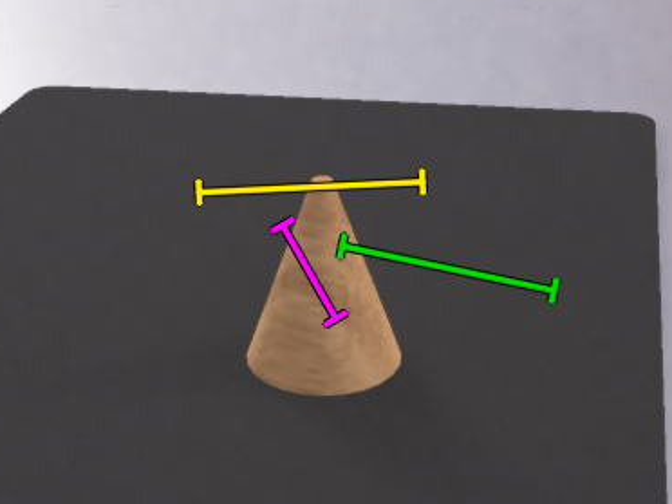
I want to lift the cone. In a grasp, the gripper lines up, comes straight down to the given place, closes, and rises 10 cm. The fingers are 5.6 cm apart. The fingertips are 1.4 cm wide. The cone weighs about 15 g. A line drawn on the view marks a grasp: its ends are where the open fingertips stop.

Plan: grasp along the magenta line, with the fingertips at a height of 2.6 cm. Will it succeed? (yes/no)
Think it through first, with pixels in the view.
Open fingertips: [282, 225] and [335, 318]
Way in: clear.
The fingers overlap it by 2.4 cm from their tips.
Width at the pads: 2.1 cm
Once gripped, the pads press on it about 20° from head-on.
Weight: about 15 g
Center of mass: [323, 307], 0.3 cm horizontally from the middle of where it's gripped
The pads can hold that.
Answer: yes
